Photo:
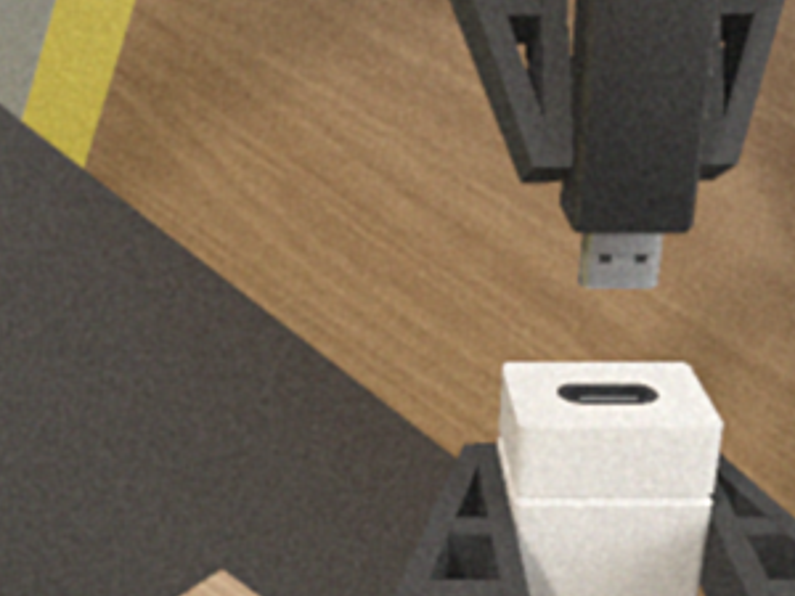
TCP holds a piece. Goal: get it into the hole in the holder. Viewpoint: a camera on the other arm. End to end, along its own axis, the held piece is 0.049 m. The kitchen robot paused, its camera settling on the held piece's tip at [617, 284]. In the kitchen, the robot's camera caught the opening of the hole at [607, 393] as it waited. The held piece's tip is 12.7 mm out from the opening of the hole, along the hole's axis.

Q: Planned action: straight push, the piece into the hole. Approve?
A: Yes. It's lined up and straight, so guide it straight in.
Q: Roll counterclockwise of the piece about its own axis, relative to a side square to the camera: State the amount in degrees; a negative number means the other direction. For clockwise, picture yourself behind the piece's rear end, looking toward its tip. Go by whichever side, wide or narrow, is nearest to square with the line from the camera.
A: 14
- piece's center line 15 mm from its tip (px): [631, 144]
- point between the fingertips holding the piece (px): [626, 174]
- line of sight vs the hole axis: 63°
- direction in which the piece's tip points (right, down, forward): [0.00, 0.91, 0.40]
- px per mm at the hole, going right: 9.5
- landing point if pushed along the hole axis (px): [606, 393]
